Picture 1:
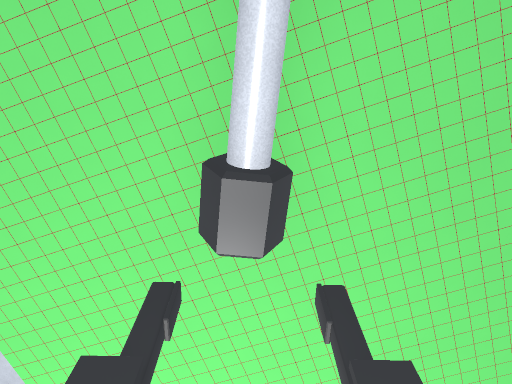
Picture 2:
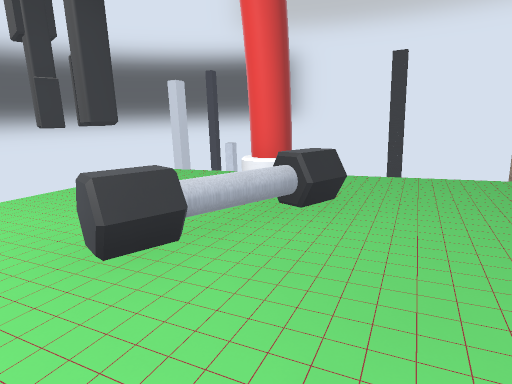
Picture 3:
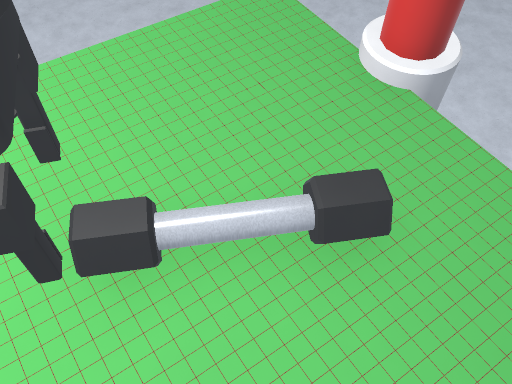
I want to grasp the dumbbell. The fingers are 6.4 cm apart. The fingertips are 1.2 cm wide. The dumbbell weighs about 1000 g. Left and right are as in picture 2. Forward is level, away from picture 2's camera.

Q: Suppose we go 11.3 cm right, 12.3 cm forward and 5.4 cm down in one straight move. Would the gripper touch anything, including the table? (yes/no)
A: yes
